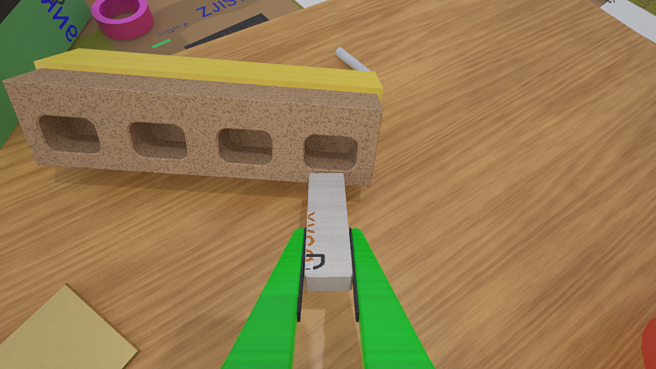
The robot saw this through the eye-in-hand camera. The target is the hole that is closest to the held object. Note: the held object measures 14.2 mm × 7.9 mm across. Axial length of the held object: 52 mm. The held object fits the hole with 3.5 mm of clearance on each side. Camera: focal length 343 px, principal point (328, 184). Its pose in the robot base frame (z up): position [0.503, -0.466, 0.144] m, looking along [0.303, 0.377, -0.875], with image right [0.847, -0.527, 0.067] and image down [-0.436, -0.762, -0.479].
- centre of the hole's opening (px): (330, 153)
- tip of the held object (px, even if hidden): (326, 179)
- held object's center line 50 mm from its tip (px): (328, 277)
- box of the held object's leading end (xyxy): [310, 173, 342, 186]
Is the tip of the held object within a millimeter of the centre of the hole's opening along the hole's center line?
yes
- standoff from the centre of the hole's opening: 0.6 mm
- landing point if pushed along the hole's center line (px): (326, 179)
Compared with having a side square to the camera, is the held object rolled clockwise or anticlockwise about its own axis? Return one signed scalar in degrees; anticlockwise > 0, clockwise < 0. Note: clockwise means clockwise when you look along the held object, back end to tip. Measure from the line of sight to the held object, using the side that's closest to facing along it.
-1
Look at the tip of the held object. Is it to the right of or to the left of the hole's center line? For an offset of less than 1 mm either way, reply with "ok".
left
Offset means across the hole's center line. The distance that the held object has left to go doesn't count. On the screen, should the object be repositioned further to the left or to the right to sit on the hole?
It should be repositioned further to the right.
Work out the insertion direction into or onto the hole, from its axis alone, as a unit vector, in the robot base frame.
[0.49, 0.72, -0.50]
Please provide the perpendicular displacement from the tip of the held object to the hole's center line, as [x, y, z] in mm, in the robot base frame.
[4.0, 4.4, 10.2]
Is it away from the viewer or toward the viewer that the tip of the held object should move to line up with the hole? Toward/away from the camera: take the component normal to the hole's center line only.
toward
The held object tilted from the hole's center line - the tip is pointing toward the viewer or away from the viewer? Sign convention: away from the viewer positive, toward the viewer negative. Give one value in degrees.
-5
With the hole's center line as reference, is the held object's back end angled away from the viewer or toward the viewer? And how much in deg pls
away, 5°
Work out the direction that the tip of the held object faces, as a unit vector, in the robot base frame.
[0.49, 0.76, -0.42]
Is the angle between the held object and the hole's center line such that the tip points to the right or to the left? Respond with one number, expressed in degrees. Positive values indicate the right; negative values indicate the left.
-1
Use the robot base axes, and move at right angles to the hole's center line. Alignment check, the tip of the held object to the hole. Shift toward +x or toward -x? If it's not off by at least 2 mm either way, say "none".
+x
